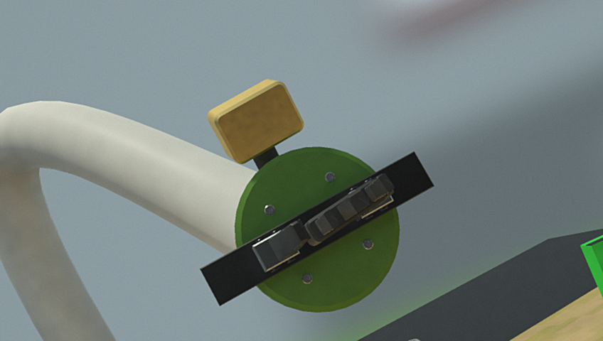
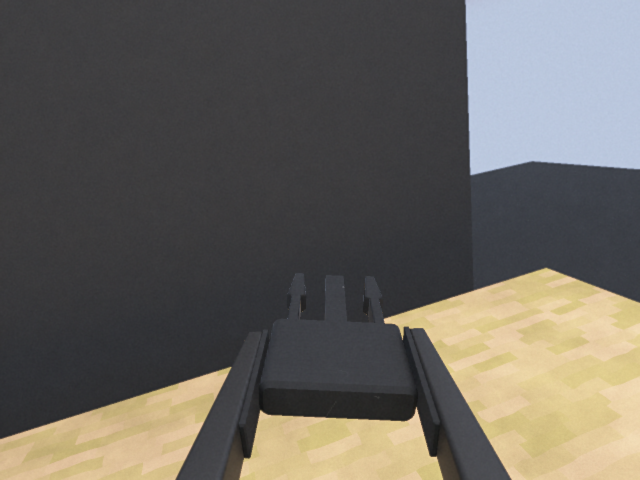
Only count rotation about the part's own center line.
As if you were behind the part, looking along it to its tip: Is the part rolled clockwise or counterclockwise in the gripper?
clockwise
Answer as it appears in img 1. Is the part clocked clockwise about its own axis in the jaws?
no
